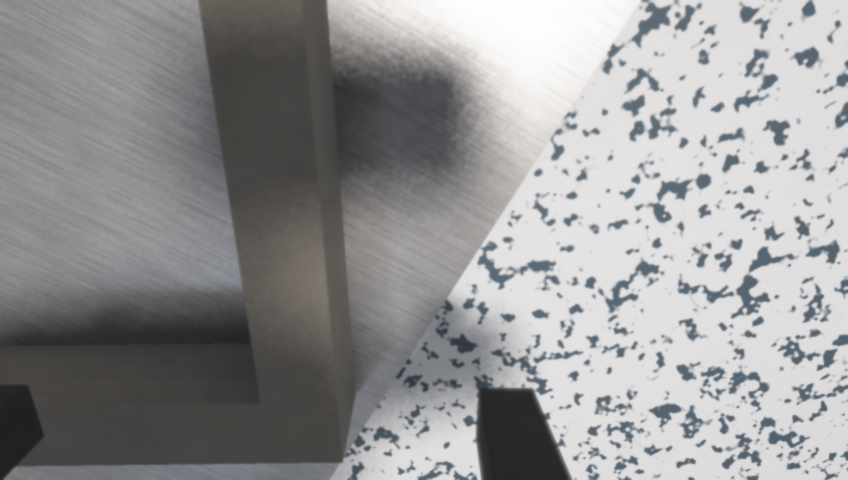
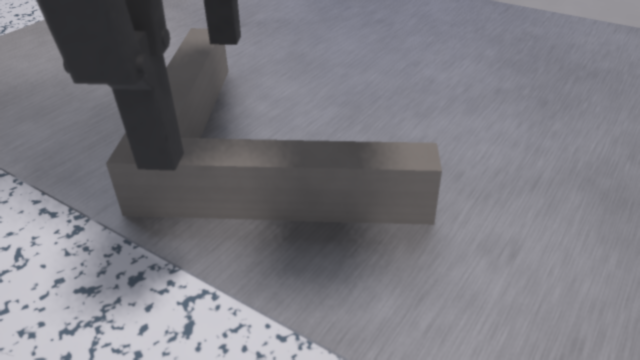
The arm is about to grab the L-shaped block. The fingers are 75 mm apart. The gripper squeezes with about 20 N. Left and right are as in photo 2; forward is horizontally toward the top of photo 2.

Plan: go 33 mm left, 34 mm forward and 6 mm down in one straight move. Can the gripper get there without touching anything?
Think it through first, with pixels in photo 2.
Path of the gripper's tip: (198, 89) to (134, 62)
Height above the table: 52 mm to 47 mm
Nothing is in the way.
Answer: Yes
